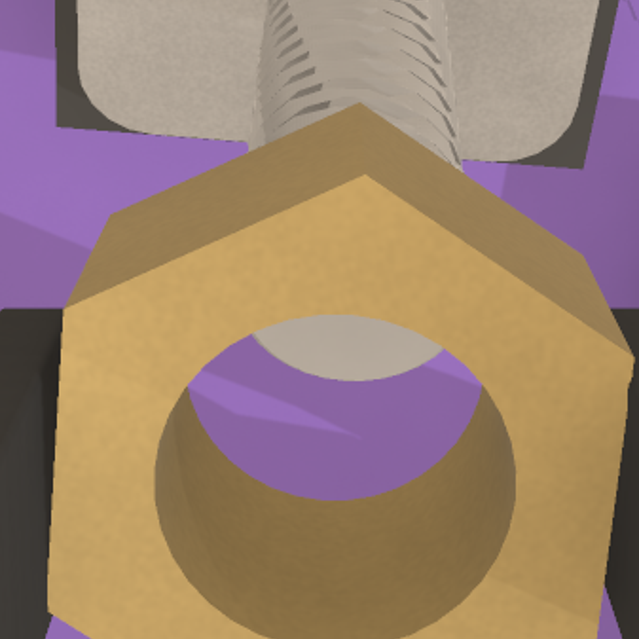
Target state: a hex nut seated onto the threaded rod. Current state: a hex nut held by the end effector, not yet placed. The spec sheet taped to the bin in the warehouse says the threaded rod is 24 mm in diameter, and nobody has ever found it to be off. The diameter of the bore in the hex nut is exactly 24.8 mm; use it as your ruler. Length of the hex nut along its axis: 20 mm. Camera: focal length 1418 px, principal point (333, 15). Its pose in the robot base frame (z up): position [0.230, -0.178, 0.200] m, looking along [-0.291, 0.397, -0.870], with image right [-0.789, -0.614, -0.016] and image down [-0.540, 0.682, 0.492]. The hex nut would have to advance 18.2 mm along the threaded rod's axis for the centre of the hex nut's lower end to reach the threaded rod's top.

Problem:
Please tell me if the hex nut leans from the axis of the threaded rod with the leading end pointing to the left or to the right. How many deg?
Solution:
Left, 0.7°

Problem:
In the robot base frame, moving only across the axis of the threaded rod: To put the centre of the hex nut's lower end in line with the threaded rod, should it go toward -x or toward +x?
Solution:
-x

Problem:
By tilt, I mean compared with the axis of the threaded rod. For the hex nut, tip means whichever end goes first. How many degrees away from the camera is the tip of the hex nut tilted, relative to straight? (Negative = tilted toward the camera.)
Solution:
19.3°

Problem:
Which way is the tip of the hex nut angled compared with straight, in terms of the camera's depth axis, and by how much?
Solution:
Away from the camera, 19.3°

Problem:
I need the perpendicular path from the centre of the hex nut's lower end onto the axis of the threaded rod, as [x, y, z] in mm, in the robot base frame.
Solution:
[-6.6, 5.9, 0.0]

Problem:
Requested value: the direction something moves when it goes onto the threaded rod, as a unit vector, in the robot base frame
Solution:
[0.00, 0.00, -1.00]

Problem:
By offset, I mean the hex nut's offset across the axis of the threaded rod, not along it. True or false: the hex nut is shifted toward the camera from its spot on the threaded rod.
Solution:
True

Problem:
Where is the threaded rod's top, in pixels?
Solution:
(353, 297)

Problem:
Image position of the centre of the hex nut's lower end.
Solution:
(334, 361)

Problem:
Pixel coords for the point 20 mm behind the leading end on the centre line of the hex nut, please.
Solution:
(335, 483)

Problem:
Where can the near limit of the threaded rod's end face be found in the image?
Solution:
(355, 207)

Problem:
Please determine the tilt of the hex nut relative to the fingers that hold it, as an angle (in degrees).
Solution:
0.0°

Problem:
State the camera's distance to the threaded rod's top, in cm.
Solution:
14.0 cm

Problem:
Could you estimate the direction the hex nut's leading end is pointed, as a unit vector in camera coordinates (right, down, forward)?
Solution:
[0.00, -0.18, 0.98]

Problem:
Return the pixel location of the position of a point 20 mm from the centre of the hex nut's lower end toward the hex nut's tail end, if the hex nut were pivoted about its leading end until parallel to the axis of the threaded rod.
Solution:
(330, 562)

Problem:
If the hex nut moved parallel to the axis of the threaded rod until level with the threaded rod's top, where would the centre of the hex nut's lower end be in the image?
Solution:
(337, 225)
